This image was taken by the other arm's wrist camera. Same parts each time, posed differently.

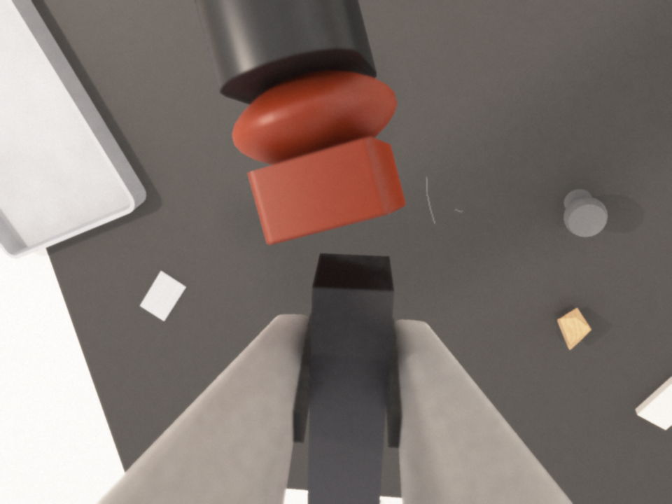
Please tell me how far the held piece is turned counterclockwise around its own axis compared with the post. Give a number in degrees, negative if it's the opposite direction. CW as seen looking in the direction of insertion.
-8.7
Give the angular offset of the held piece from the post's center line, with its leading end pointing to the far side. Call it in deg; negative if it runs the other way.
-13.2
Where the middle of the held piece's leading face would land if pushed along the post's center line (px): (341, 270)
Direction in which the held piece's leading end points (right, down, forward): [0.26, 0.96, 0.07]

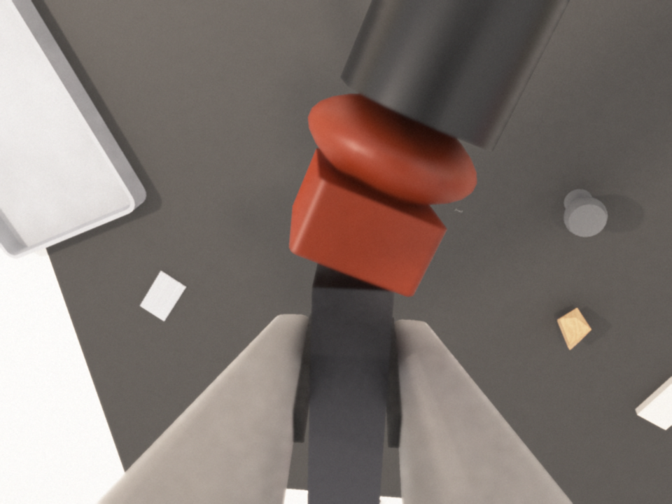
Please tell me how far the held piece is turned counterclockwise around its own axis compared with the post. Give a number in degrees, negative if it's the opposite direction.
5.7
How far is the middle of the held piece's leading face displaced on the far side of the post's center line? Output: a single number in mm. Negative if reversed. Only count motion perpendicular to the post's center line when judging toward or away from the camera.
-3.2
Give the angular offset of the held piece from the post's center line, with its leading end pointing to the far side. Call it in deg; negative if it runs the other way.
0.4
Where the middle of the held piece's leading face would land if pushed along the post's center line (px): (345, 278)
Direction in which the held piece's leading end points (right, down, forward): [-0.39, 0.87, 0.30]

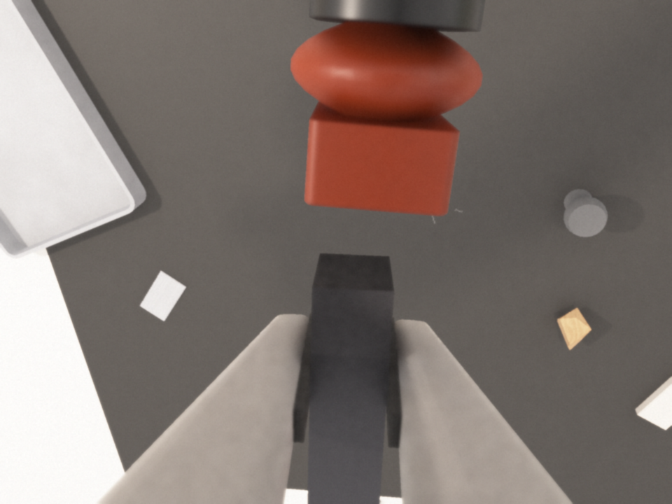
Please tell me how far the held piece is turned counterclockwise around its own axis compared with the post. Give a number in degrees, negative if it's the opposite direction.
1.2
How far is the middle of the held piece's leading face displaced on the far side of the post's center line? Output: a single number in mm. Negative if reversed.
-4.3
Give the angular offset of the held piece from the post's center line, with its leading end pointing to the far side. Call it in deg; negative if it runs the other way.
2.4
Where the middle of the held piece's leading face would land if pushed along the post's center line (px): (368, 282)
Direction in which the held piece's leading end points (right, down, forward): [-0.08, 0.93, 0.35]

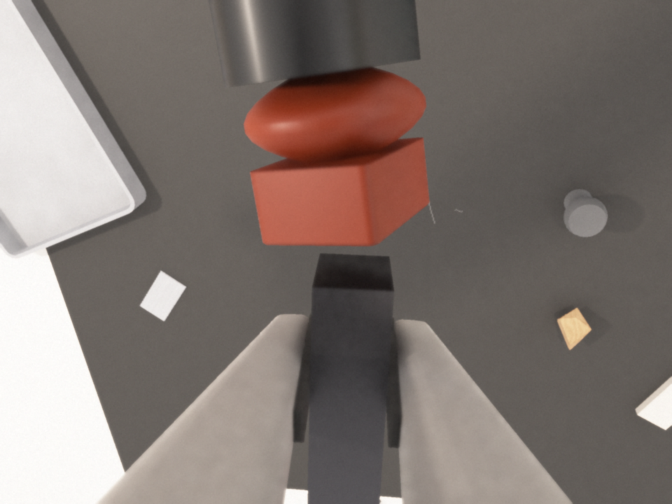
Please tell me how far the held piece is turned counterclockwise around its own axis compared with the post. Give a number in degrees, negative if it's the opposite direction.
-24.3
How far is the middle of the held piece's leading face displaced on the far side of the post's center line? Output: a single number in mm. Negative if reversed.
-1.6
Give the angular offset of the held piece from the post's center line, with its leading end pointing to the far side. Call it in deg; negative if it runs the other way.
-0.4
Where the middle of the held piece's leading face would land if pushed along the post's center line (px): (348, 274)
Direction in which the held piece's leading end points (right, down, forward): [0.14, 0.95, 0.29]

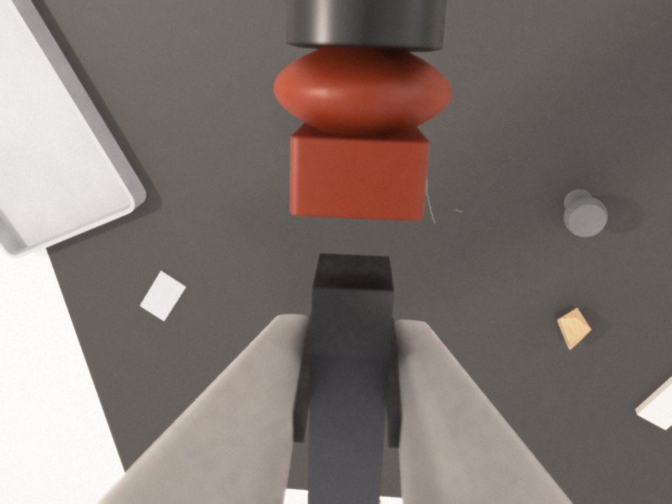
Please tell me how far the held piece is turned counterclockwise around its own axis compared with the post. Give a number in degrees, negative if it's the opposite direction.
0.0
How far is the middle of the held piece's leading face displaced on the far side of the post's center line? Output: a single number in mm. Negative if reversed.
0.0
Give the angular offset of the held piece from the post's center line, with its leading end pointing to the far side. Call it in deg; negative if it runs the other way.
0.0
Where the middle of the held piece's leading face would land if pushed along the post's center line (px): (353, 270)
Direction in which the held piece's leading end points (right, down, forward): [-0.03, 0.95, 0.31]

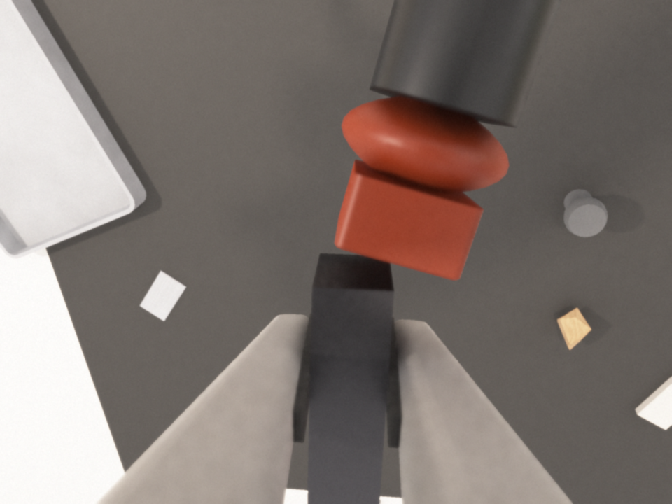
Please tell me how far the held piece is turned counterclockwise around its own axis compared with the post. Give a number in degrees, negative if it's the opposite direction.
0.0
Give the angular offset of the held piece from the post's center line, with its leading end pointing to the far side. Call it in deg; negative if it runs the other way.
-4.3
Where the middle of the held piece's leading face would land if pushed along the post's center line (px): (390, 271)
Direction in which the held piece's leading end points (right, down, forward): [-0.27, 0.93, 0.24]

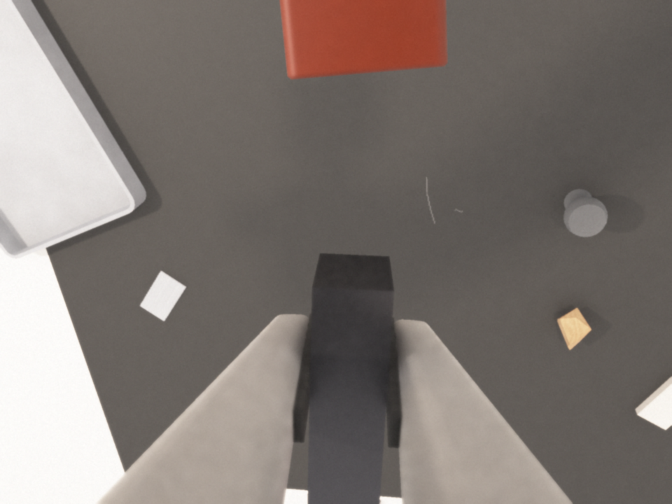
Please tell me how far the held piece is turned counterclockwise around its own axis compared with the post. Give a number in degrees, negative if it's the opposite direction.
-0.7
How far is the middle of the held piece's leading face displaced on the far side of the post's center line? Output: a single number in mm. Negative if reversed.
-6.9
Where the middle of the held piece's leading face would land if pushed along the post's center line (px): (357, 288)
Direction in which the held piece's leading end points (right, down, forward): [0.08, 0.95, 0.31]

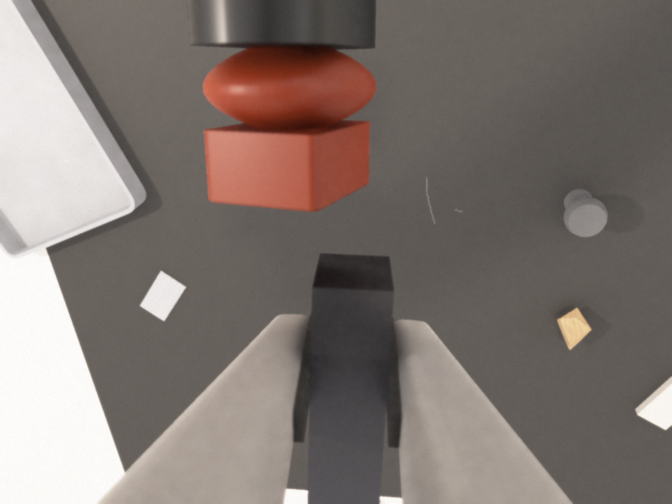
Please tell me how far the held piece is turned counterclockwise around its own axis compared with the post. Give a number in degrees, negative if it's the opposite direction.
-19.8
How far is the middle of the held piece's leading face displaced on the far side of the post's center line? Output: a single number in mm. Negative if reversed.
4.4
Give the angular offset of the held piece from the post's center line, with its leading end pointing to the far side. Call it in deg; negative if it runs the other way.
-0.3
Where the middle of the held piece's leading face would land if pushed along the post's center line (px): (293, 259)
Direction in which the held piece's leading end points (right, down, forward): [0.00, 0.95, 0.30]
